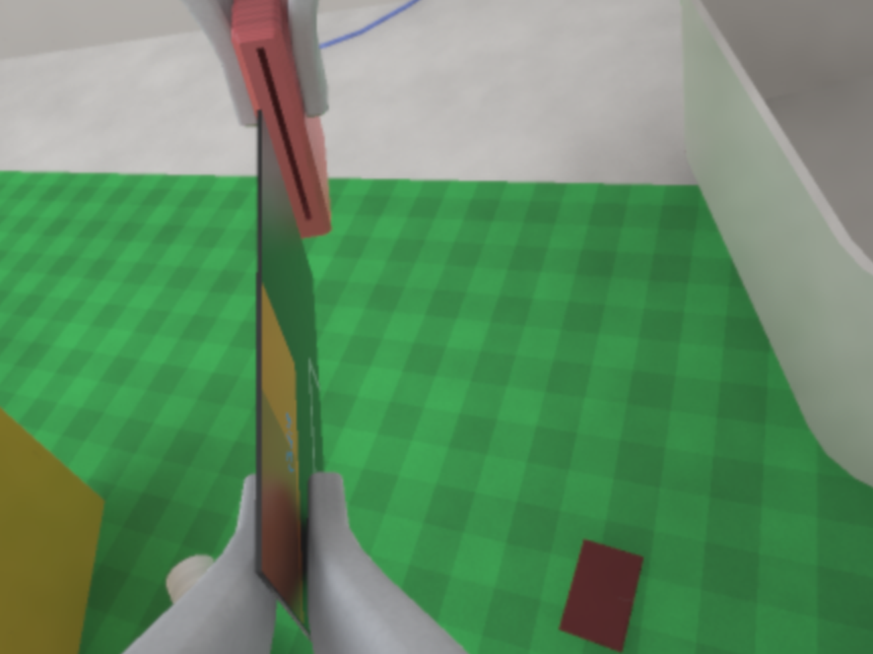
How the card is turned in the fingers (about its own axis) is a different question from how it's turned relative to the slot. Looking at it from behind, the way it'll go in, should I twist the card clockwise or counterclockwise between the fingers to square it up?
clockwise
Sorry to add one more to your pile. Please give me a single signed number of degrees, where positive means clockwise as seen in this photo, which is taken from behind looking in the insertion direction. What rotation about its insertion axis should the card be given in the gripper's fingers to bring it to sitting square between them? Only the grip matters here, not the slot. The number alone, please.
11.9
